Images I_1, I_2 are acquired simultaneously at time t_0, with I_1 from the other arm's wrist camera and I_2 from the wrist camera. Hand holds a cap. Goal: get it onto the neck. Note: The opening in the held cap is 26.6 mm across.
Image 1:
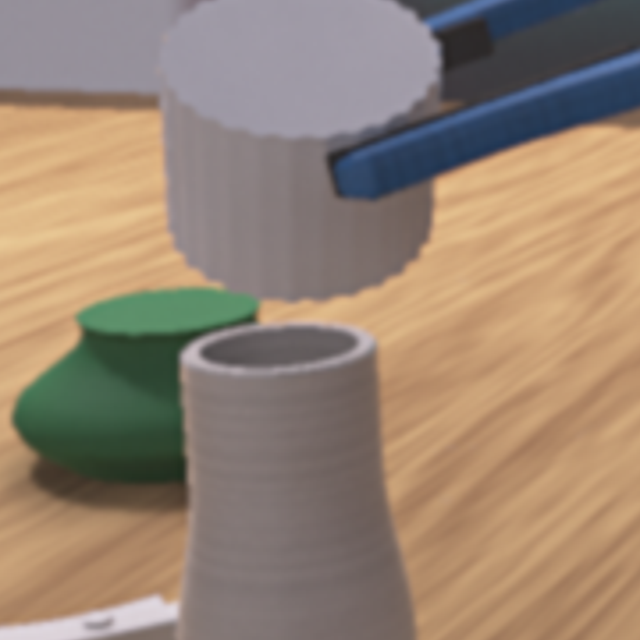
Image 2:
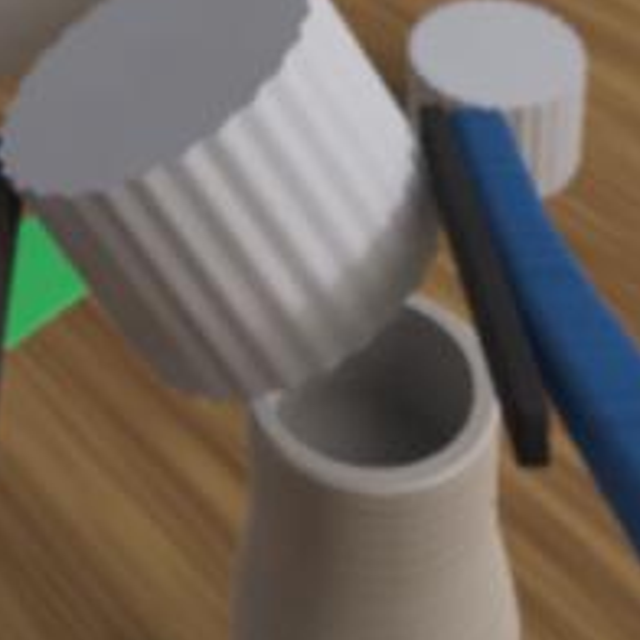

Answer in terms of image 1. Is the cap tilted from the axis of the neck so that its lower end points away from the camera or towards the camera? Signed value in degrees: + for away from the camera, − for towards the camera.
27
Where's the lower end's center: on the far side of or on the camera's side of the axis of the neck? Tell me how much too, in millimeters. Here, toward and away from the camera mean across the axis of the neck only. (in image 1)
camera's side, 7 mm
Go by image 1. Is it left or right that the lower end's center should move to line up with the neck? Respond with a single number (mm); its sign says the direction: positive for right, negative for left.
-4
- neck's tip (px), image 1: (279, 346)
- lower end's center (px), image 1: (301, 216)
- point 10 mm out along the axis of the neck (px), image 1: (274, 269)
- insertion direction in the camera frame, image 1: [0.03, 0.98, 0.18]
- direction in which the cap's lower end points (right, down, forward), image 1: [-0.08, 0.80, 0.60]
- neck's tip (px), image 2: (368, 377)
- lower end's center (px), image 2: (285, 257)
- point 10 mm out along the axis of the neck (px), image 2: (366, 305)
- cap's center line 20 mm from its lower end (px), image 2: (174, 95)
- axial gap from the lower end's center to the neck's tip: 18 mm
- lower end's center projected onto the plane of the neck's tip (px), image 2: (291, 388)
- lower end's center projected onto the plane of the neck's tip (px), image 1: (310, 358)
